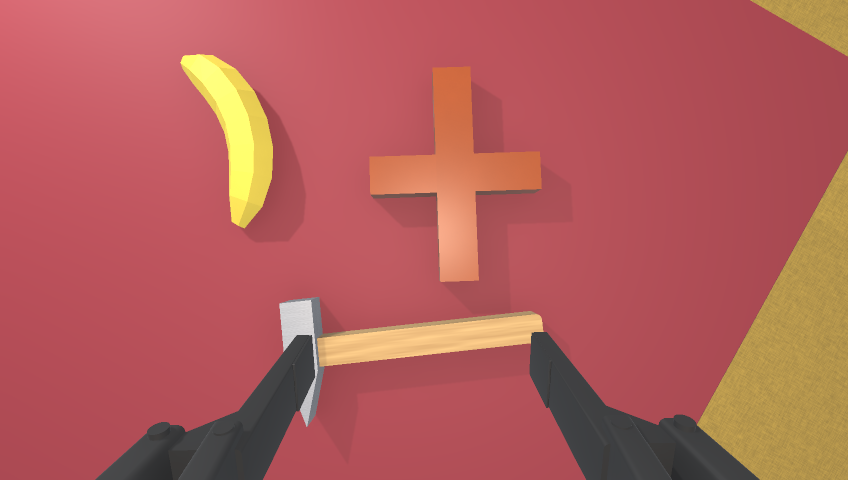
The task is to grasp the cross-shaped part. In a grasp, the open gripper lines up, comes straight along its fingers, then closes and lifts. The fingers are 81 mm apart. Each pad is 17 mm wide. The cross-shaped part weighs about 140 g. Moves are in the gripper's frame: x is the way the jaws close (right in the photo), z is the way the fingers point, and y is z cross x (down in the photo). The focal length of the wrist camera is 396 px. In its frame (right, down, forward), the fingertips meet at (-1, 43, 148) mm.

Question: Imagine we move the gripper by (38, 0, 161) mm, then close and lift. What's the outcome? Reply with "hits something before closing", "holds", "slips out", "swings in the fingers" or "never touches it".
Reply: holds
